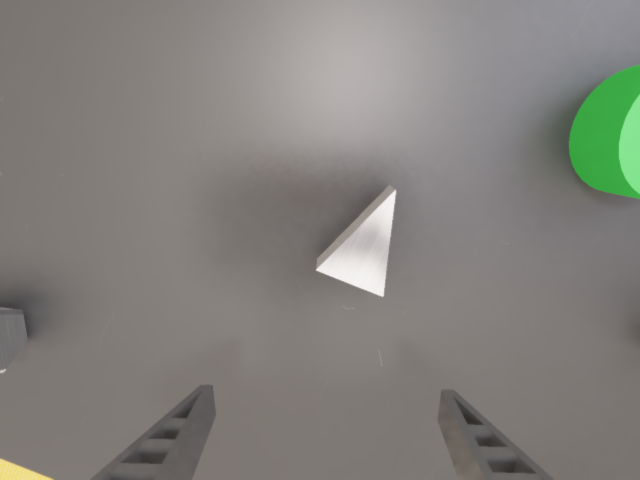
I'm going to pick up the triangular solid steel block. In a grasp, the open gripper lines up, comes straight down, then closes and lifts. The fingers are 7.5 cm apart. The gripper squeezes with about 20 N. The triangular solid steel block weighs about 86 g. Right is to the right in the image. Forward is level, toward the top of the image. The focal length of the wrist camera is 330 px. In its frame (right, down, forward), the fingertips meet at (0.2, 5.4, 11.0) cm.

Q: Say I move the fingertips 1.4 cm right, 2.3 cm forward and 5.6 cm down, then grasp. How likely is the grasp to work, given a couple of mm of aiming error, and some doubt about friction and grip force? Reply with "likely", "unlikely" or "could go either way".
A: could go either way
